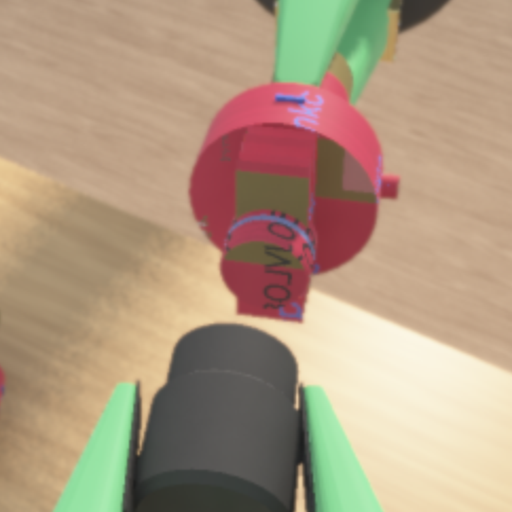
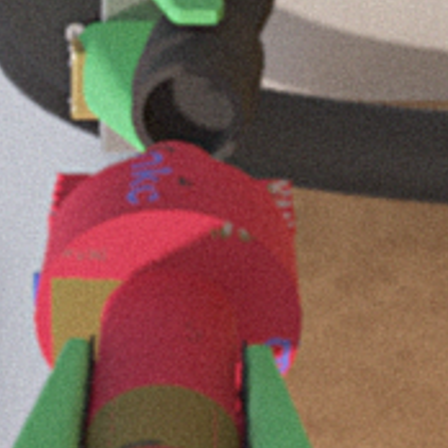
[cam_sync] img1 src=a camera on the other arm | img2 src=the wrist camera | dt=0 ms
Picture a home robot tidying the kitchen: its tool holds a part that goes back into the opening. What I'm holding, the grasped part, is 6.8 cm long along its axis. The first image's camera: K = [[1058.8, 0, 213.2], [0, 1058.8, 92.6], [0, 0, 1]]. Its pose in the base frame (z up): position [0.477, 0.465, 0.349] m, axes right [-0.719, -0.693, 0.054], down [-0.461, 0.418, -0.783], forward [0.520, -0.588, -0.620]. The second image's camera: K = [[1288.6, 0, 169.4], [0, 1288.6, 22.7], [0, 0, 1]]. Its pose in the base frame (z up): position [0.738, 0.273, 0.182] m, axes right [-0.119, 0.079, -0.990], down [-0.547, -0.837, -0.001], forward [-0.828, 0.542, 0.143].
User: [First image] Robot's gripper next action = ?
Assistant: Tilt the part's tail end 4 degrees left and 6 degrees closer to the camera, pivoting on its tip. Shift the part 0.24 cm left. Then push it straight in.
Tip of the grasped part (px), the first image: (263, 275)
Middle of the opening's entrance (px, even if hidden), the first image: (235, 363)
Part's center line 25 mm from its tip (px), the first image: (284, 191)
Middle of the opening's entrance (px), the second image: (187, 117)
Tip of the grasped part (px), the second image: (173, 183)
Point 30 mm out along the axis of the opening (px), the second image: (163, 202)
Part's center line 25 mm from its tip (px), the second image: (169, 276)
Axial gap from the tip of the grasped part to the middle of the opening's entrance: 1.93 cm
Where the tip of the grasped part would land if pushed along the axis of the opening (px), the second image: (188, 130)
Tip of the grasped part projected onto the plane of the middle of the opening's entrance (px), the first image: (250, 365)
